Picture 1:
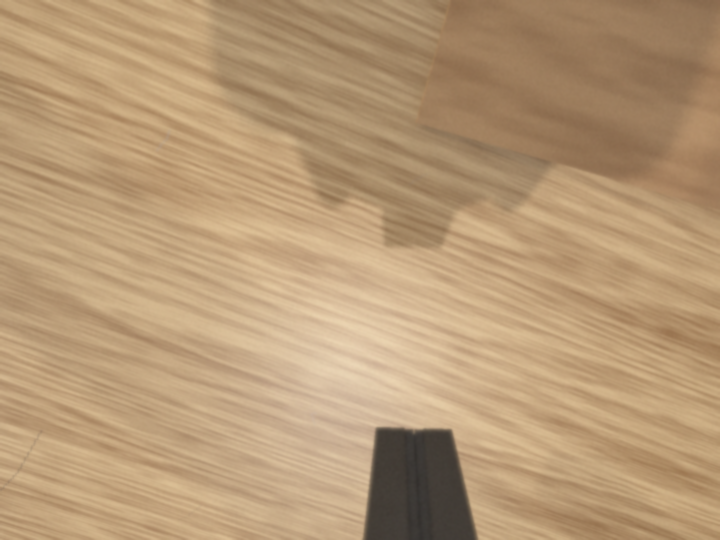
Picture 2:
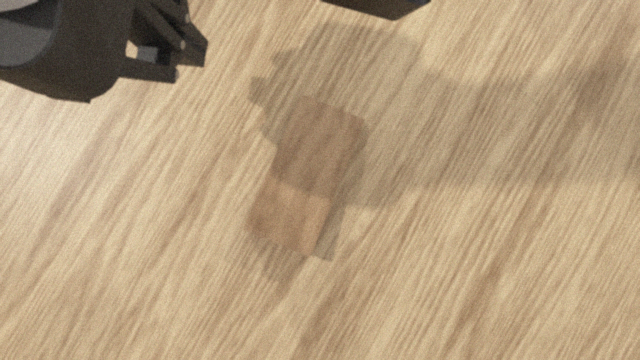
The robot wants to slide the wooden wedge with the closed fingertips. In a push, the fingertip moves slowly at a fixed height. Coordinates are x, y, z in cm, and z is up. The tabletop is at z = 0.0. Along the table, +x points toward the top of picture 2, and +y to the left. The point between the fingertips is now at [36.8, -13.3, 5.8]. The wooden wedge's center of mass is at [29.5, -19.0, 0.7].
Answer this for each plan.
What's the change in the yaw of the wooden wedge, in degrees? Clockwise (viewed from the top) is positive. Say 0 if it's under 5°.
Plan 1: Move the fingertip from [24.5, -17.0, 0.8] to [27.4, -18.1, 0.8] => 0
